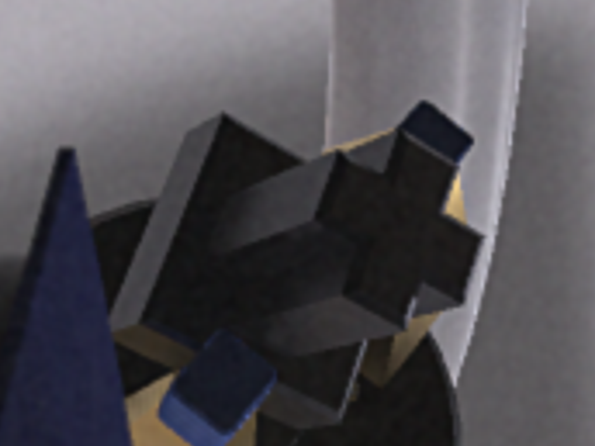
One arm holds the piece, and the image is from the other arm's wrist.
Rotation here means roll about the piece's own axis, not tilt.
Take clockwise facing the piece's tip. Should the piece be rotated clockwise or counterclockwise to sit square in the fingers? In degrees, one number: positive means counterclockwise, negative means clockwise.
-20

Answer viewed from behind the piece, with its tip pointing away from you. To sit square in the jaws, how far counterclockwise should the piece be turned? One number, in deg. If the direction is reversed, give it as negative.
20

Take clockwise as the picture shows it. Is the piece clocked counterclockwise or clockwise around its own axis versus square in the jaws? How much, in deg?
counterclockwise, 20°

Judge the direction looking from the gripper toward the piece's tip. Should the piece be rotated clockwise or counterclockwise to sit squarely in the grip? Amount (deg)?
counterclockwise, 20°
